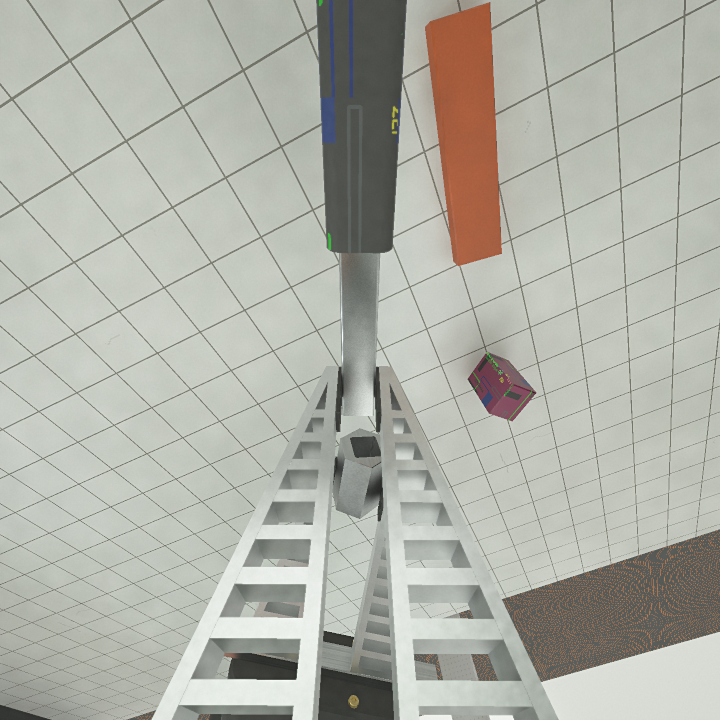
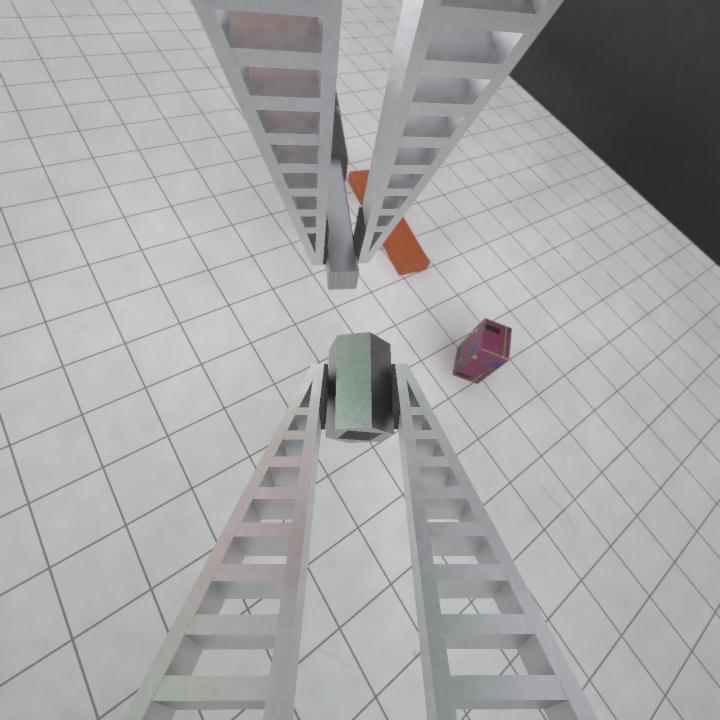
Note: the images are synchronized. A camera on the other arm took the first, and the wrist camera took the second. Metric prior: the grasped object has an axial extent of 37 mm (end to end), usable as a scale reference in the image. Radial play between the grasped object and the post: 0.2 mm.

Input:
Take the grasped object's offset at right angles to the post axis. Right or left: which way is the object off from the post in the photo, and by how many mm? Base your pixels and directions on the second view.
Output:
Right, 3 mm
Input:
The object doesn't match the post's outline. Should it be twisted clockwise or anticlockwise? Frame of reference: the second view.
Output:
anticlockwise
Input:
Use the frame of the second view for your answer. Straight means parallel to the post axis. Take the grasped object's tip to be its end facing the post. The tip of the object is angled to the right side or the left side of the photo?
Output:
It is angled to the right side.
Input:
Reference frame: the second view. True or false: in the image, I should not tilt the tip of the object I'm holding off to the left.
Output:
False
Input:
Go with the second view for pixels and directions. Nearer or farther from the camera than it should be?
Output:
farther
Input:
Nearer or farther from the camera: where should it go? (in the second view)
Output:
nearer
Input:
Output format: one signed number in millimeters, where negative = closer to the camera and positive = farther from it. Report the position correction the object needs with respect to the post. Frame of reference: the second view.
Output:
-5
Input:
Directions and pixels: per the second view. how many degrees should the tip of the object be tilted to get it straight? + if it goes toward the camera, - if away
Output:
+3°
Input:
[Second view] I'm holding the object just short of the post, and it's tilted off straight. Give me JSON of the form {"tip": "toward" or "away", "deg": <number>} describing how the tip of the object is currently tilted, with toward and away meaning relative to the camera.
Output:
{"tip": "away", "deg": 3}
